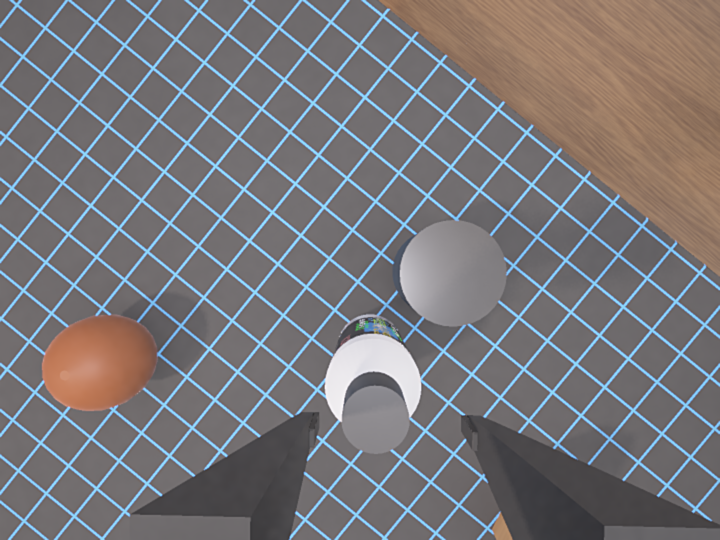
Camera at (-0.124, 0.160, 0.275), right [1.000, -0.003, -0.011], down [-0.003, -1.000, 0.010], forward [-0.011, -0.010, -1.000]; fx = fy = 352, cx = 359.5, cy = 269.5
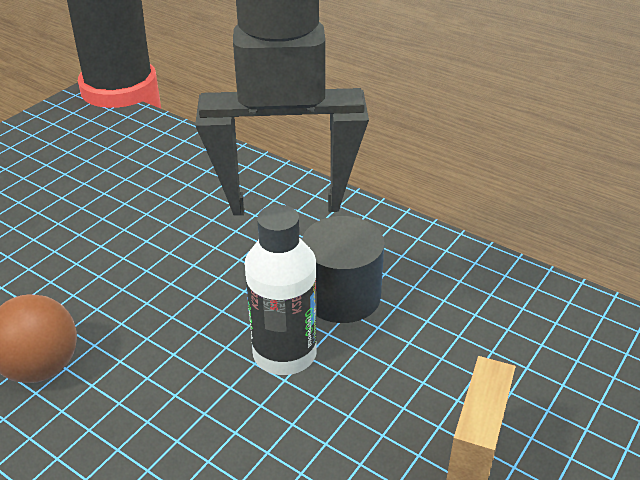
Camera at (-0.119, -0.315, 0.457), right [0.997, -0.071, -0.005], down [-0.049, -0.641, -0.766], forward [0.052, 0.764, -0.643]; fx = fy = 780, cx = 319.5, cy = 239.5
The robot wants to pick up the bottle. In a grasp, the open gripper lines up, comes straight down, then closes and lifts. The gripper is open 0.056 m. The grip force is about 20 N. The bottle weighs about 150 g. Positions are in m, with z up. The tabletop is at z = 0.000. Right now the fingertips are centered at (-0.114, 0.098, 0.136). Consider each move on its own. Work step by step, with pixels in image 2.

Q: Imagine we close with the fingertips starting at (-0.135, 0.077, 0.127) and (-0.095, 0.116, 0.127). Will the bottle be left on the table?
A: Open fingertips: (255, 242) and (313, 204)
Their height above the table: 0.127 m
Way in: clear.
The fingers overlap it by 0.005 m from their tips.
Width at the pads: 0.027 m
Once gripped, the pads press on it head-on.
Weight: about 150 g
Center of mass: (282, 298), 0.004 m horizontally from the middle of where it's gripped
The pads can hold that.
Answer: No

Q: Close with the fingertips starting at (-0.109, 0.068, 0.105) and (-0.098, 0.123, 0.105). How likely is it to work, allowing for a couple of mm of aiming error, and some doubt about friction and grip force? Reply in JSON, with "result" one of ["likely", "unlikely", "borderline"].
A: Open fingertips: (297, 275) and (308, 223)
Their height above the table: 0.105 m
Way in: clear.
The fingers overlap it by 0.027 m from their tips.
They meet a corner or a slope.
That's too steep for friction to hold.
Answer: {"result": "unlikely"}
